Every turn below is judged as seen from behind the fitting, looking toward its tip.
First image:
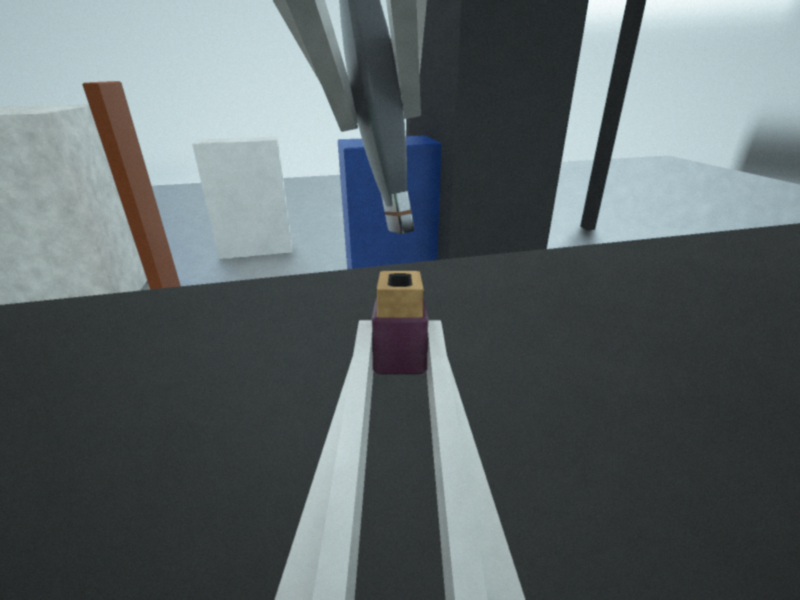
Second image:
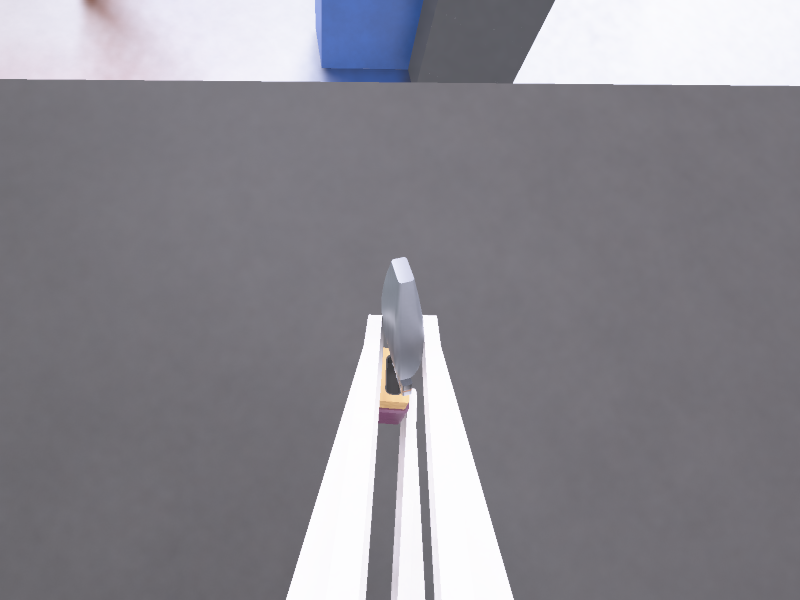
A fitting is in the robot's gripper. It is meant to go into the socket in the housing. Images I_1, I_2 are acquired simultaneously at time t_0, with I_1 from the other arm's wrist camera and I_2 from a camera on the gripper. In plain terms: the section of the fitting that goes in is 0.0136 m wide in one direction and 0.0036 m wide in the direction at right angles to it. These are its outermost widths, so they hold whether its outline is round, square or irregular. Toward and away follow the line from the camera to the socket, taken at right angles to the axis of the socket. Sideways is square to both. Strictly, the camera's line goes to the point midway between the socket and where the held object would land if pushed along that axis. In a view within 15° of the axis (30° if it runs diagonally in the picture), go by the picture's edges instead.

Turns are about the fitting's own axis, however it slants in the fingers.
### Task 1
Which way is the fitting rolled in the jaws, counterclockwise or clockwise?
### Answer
counterclockwise
